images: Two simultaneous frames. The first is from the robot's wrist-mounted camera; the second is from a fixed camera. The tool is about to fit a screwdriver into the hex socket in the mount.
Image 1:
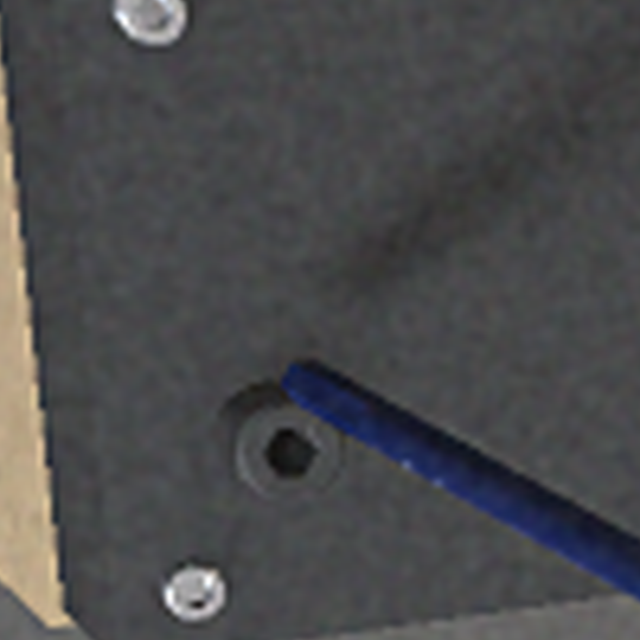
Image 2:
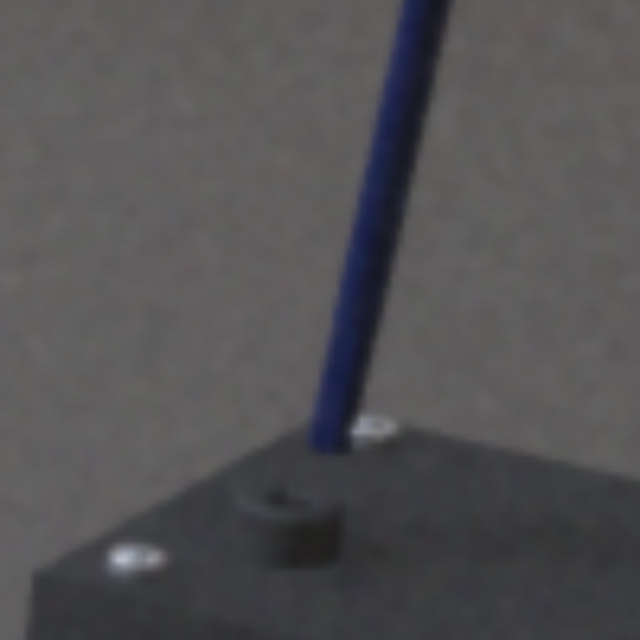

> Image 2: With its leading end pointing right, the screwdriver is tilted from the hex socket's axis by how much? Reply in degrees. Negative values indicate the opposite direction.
-5
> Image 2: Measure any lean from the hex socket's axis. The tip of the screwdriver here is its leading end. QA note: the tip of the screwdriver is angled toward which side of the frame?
Left
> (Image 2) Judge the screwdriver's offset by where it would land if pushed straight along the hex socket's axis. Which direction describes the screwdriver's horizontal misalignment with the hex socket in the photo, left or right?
Right
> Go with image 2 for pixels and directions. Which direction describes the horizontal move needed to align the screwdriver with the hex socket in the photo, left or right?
Left
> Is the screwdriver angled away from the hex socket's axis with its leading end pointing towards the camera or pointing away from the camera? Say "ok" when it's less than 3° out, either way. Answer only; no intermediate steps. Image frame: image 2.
ok
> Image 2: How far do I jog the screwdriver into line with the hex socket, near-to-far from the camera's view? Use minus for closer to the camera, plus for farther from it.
-5.7 mm
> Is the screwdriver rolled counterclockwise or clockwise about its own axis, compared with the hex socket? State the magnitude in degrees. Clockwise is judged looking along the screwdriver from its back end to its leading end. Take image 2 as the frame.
Hard to tell from this view: somewhere between 4° clockwise and 29° counterclockwise. I'd look again from closer, or from another side.
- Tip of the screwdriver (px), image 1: (303, 380)
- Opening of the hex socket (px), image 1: (293, 453)
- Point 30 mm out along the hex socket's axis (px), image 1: (502, 608)
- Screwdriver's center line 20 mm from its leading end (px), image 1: (465, 472)
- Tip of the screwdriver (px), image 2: (328, 448)
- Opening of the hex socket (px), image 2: (290, 499)
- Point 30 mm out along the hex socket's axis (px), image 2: (341, 106)
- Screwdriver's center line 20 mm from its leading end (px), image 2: (384, 194)
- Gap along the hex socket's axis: 2.4 mm
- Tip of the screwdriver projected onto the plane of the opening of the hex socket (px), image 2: (324, 479)
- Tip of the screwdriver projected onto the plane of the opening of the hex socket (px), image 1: (288, 370)
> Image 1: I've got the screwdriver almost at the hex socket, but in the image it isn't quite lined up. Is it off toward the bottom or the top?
top
